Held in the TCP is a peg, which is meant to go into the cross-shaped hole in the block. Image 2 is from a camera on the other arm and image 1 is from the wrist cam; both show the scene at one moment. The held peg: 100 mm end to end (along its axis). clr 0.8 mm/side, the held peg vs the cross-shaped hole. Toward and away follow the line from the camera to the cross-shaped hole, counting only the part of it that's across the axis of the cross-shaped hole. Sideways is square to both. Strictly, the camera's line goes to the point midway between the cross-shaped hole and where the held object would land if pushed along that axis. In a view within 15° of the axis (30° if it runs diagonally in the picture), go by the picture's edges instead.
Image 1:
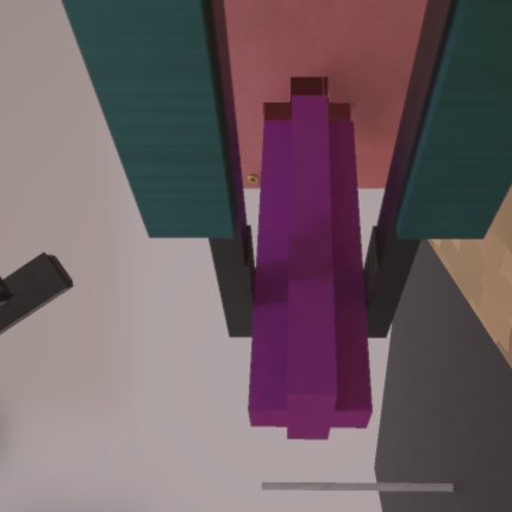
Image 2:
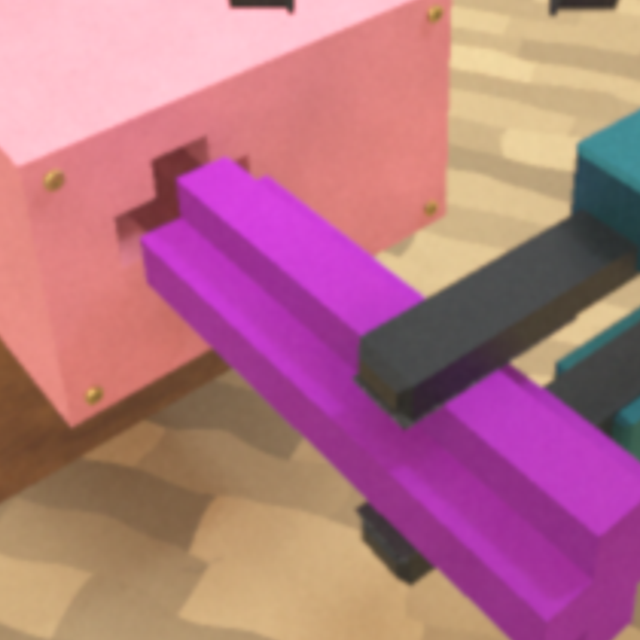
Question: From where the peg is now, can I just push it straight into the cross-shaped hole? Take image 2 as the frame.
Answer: Yes. It's lined up and straight, so slide it straight in.
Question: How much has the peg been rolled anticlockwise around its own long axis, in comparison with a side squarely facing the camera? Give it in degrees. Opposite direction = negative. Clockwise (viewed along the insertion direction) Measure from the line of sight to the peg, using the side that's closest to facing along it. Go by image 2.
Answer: -31
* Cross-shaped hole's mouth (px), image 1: (308, 119)
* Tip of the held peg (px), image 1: (308, 135)
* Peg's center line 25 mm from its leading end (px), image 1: (308, 190)
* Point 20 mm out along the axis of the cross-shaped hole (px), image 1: (309, 161)
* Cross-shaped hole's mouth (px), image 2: (186, 209)
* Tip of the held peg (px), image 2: (208, 228)
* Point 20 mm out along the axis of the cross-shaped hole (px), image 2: (245, 262)
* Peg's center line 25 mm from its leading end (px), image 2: (286, 296)
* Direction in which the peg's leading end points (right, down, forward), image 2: [-0.65, -0.39, 0.66]
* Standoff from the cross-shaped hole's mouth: 7.7 mm
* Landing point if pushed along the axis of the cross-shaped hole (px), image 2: (186, 208)
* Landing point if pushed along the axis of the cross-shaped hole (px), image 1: (307, 119)
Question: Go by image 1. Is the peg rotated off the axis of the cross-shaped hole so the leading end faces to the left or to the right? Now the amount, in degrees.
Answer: 0°
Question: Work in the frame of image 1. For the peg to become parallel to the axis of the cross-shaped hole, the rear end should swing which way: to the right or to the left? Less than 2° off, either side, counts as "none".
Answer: none
